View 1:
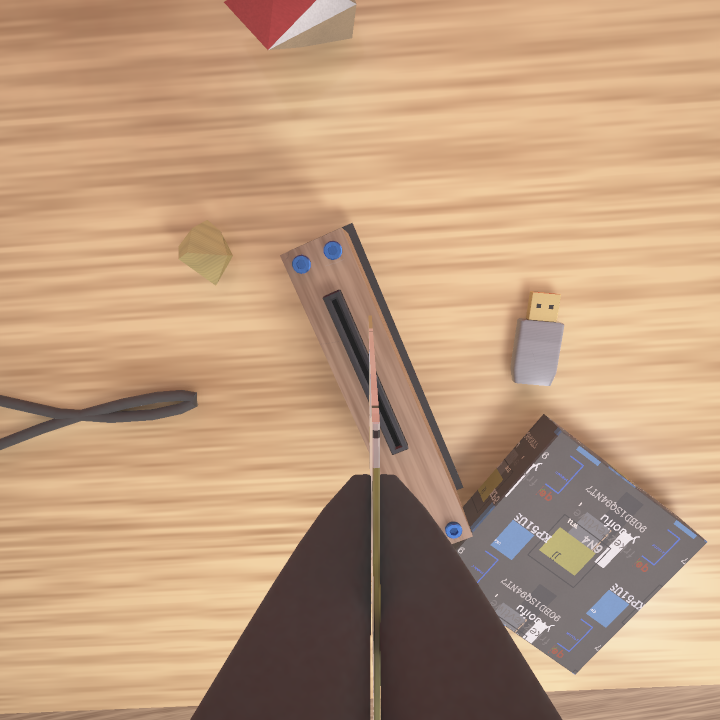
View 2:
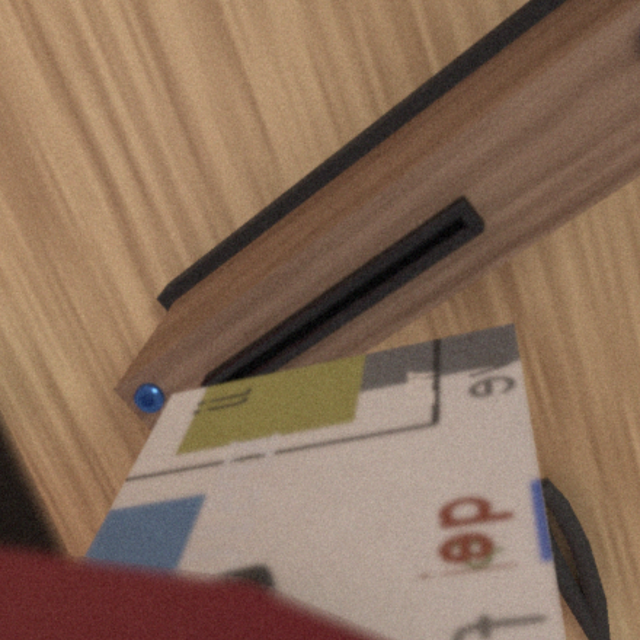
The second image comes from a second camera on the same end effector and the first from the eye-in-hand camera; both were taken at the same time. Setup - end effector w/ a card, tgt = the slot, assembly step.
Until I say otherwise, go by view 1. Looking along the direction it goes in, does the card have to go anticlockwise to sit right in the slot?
Yes

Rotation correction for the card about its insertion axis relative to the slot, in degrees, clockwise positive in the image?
-22.7

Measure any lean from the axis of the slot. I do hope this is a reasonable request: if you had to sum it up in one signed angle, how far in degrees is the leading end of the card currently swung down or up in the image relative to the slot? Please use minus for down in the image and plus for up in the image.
+2.0°

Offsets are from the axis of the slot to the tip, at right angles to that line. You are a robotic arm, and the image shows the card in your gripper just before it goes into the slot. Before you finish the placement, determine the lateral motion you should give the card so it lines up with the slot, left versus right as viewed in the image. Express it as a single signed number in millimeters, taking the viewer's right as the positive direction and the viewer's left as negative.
-1 mm

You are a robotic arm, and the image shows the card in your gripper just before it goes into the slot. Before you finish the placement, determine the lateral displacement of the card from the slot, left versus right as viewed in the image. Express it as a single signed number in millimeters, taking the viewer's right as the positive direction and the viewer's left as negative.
+1 mm

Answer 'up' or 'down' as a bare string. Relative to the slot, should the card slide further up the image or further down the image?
up

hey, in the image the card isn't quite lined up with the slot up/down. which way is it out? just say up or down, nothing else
down
